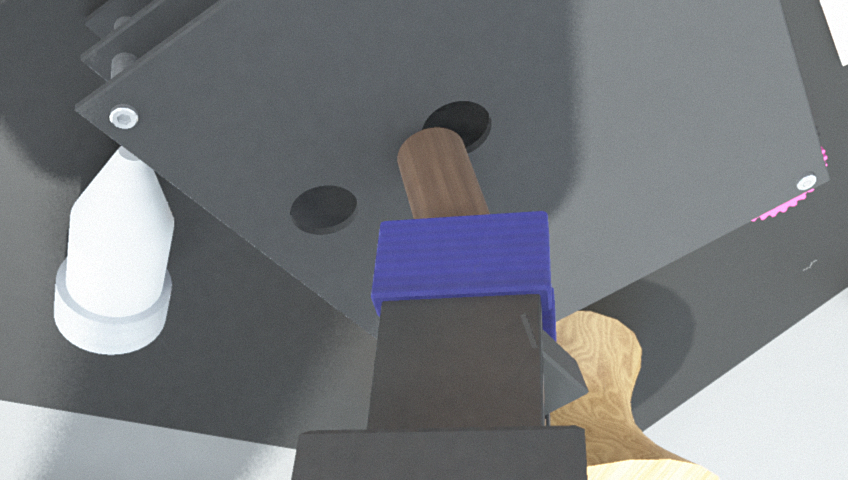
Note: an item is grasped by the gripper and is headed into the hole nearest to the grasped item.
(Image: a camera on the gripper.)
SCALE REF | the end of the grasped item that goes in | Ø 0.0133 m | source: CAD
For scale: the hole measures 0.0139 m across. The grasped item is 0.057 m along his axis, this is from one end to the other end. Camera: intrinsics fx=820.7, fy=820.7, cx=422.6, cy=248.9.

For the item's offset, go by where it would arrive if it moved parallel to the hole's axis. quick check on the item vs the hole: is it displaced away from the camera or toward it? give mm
away from the camera, 3 mm
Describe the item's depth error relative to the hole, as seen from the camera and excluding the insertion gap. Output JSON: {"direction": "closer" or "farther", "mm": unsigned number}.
{"direction": "farther", "mm": 3}
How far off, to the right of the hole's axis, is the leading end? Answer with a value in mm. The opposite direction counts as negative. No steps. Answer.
-6
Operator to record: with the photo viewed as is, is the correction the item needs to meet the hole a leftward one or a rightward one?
Rightward
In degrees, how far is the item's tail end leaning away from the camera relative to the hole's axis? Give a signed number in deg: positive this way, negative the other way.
0
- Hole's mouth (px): (456, 130)
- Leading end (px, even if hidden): (429, 151)
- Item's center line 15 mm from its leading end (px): (447, 204)
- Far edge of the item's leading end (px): (437, 170)
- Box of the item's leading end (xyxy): [401, 128, 457, 172]
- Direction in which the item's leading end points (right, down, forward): [-0.21, -0.73, 0.65]
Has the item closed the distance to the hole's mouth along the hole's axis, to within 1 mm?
Yes
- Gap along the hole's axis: 0 mm
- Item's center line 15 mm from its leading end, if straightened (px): (447, 204)
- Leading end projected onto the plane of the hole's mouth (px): (429, 150)
